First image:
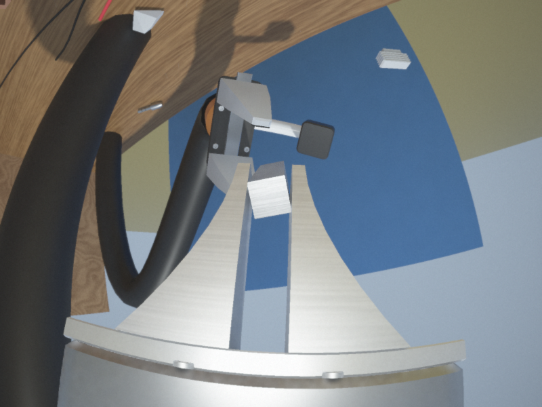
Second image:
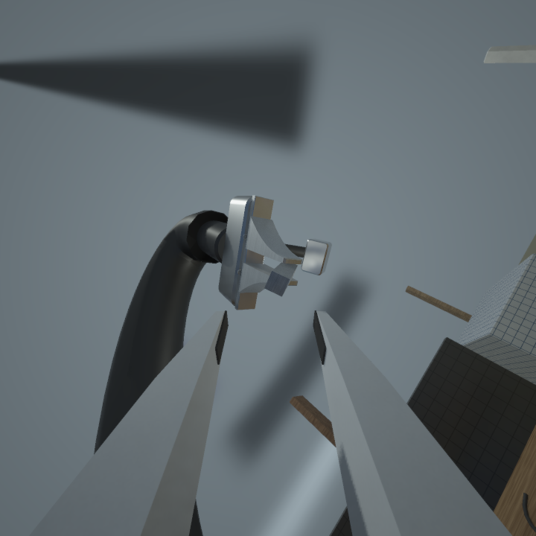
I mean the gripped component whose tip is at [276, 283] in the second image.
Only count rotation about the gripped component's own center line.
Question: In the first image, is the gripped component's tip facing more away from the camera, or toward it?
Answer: away
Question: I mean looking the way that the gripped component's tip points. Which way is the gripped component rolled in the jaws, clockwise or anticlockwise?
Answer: anticlockwise
